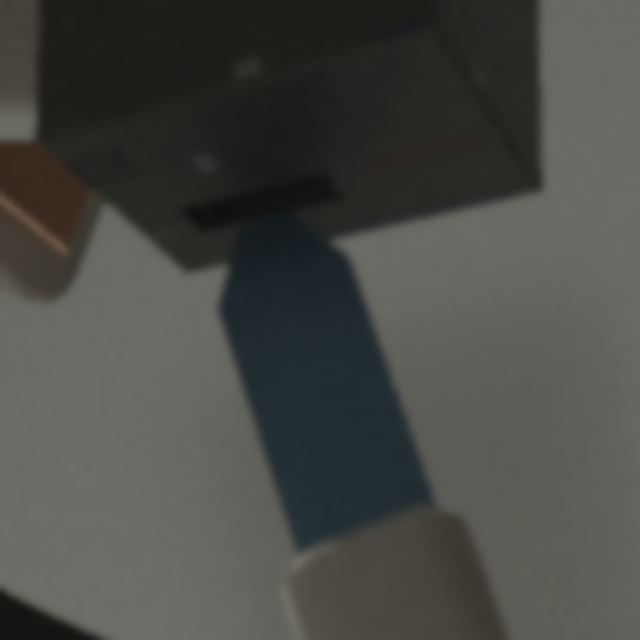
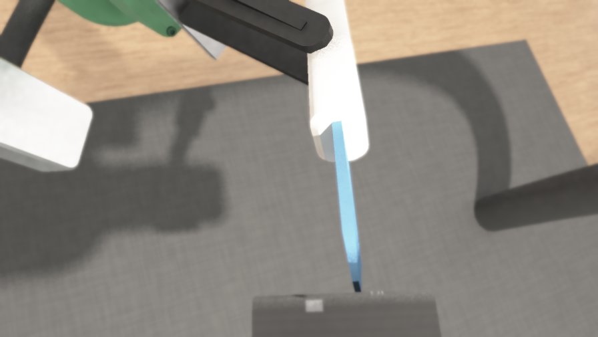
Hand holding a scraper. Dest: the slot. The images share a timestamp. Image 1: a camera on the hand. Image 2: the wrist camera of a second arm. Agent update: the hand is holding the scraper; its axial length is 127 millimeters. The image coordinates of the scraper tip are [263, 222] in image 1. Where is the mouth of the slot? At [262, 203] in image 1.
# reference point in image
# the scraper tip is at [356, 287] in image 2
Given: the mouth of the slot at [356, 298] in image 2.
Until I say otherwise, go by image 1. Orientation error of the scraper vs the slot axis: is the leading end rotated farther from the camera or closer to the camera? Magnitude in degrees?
farther, 8°
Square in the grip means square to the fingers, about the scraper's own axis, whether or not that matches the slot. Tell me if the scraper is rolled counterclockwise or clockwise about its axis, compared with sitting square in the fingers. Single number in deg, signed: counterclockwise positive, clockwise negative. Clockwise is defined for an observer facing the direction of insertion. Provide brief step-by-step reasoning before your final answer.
Across its leading end, its midline runs from [239, 232] to [287, 211]
Square in the fingers, that would run from [237, 229] to [288, 215]
So it's rolled about 11° counterclockwise
Answer: 11
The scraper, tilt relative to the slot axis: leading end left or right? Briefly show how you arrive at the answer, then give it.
Leading end at [263, 222]
30 mm back along its center line: [349, 476]
If it were straight, that would be at [261, 503]
The difference has a component of 86.3 px right
At about 10.22 px/mm, that's 86.3 / 10.22 = 8.4 mm
Its rear end leans asin(8.4 / 30) = 16° that way, so its leading end points left
Answer: left
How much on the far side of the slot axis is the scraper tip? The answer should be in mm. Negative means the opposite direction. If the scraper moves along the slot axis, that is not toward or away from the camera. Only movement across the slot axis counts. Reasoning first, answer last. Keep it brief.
Image 1: leading end at [263, 222], slot at [262, 203]
Image 2: leading end at [356, 287], slot at [356, 298]
Let g be the gap along the axis, d the offset away from image 1's camera, and s the offset to the right in image 1
s ≈ 0.1 mm
In image 1 it looks 1.7 mm out along the axis: 0.86 g + 0.51 d = 1.7
In image 2 it looks 0.2 mm across the axis (right is positive): 0.93 d + 0.37 s = 0.2
Solving: g = 1.9 mm, d = 0.2 mm
Answer: 0.2
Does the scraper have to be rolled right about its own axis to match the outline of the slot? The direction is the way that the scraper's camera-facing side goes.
no
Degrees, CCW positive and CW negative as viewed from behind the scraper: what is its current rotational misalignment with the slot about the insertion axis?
-11°
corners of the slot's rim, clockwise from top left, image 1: [177, 209], [325, 172], [347, 198], [203, 233]
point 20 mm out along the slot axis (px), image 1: [261, 388]
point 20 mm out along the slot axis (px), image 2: [347, 195]
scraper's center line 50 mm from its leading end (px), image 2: [337, 110]
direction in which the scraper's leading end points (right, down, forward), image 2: [0.01, 0.76, -0.65]
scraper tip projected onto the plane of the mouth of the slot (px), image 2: [357, 298]
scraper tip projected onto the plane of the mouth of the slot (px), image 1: [263, 204]
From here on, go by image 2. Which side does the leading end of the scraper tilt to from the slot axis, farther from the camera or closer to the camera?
closer
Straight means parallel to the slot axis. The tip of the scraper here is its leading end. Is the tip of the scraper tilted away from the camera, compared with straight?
No
